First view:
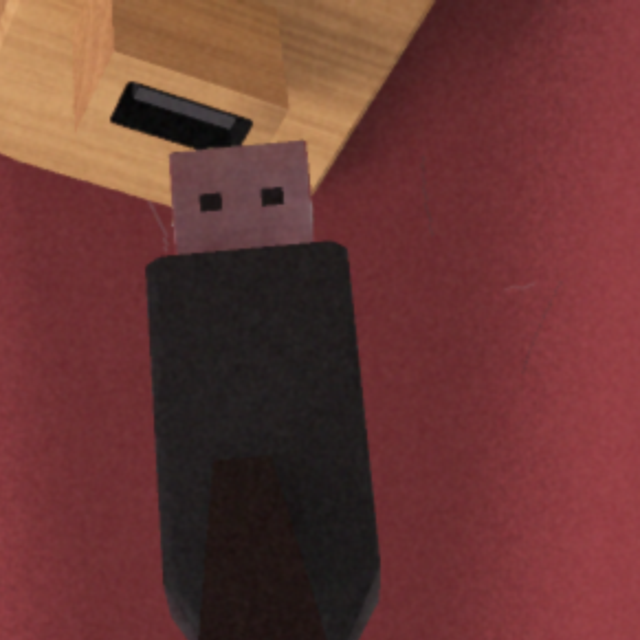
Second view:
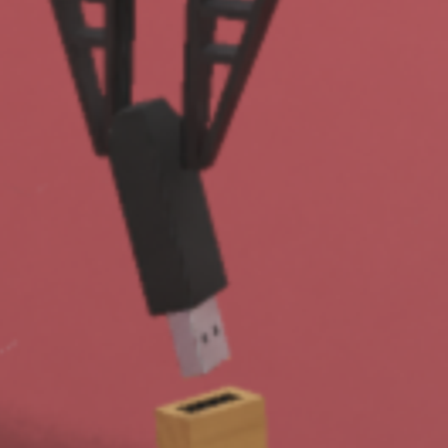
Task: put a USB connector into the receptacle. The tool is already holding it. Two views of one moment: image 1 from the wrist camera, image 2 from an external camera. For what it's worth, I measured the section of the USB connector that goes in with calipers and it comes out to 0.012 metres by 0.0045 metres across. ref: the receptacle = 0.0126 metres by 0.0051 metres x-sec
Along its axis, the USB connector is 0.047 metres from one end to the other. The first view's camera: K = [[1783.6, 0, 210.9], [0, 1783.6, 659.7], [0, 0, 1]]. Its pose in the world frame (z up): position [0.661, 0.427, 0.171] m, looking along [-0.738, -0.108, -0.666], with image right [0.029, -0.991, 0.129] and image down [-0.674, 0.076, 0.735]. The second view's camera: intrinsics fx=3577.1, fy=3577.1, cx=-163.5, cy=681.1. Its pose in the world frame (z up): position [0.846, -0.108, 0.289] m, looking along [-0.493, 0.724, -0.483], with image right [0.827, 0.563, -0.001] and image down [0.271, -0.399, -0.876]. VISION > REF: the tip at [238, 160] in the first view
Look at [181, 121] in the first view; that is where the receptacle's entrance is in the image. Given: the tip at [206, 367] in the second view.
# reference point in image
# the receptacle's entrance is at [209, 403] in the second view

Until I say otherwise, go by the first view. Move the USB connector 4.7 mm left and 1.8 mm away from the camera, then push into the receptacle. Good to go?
No. Swing the USB connector's rear end 12 degrees towards the camera, pivoting on its tip. Turn it 29 degrees clockwise, as seen from its rear end. Then make that move, and push it straight in.
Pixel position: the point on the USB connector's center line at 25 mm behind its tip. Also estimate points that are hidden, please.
[258, 411]
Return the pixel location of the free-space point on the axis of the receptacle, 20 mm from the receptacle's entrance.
[194, 278]
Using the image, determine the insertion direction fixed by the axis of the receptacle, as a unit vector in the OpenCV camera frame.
[-0.06, -0.83, 0.55]
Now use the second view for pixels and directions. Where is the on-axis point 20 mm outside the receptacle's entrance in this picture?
[203, 293]
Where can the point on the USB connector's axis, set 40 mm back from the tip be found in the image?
[149, 146]
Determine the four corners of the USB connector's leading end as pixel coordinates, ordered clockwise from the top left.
[182, 379], [207, 360], [230, 356], [205, 374]
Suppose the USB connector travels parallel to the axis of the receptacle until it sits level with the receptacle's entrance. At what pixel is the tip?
[209, 411]
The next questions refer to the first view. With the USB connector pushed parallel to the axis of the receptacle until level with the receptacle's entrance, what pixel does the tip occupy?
[232, 100]
